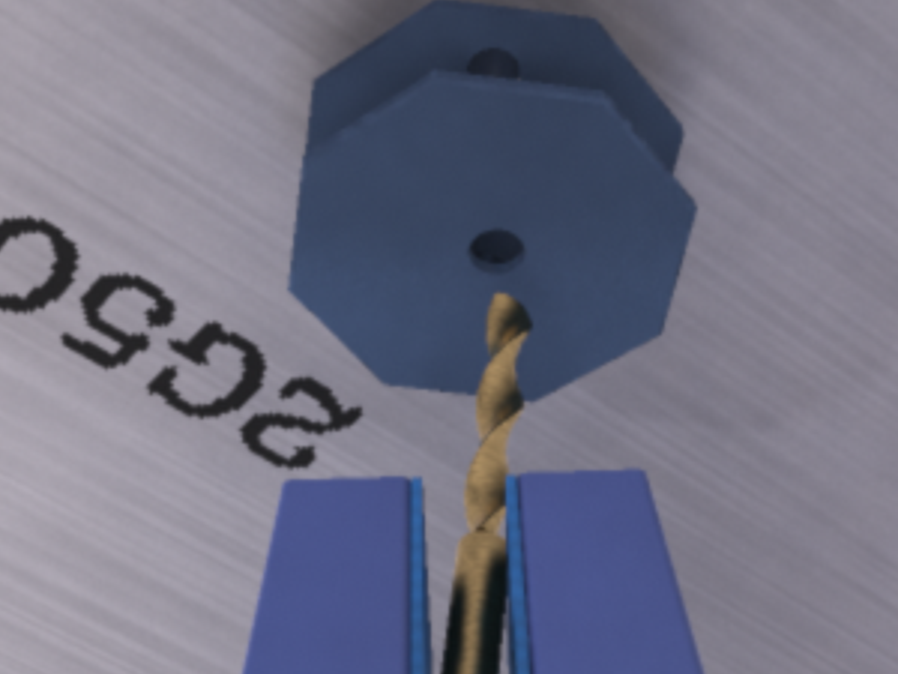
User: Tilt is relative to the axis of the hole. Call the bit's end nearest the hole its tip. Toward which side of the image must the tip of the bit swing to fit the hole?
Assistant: Left

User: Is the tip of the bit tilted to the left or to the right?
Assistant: The tip is tilted to the right.

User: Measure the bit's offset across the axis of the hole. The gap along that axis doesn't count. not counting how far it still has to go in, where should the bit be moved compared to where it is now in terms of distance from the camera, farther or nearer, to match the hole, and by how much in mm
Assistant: farther, 2.1 mm

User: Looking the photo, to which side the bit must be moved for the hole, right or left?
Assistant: Left

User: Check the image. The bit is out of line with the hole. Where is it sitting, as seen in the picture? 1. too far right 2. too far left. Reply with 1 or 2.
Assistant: 1
